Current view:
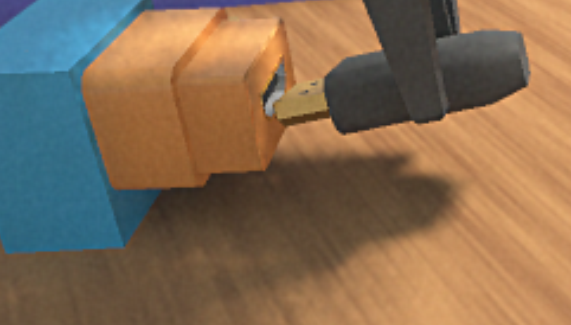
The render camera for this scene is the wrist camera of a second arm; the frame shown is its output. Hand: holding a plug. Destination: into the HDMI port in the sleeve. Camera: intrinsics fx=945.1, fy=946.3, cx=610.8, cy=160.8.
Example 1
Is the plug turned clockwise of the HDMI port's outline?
Yes.
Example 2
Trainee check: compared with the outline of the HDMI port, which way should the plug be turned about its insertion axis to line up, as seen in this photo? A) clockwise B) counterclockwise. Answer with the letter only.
B
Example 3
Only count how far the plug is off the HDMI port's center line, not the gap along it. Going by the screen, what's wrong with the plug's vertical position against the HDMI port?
It's low
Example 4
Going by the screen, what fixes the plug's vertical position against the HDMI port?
Bring it higher
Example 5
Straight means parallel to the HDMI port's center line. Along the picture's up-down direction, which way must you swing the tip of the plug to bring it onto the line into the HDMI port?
Upward
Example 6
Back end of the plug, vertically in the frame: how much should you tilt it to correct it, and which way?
9.0°, down
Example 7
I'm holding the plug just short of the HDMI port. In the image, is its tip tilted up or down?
Down
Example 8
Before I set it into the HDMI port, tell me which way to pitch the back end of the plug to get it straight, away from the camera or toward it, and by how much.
Away from the camera by 3.7°
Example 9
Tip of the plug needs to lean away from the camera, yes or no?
No
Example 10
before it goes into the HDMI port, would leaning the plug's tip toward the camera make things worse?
no
